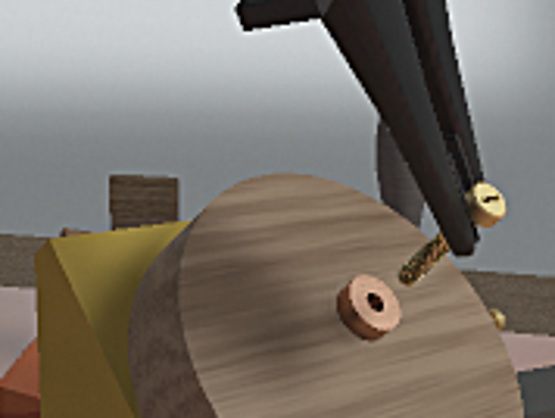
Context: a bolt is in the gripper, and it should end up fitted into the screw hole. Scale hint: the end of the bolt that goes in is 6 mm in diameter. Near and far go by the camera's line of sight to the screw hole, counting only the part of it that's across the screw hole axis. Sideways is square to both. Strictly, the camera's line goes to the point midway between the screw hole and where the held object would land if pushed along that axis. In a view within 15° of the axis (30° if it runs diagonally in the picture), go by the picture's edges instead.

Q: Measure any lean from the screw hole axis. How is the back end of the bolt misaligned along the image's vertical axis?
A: Tilted up
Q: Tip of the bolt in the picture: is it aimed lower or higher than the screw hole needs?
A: lower
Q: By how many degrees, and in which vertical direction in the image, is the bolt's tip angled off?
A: 3° down
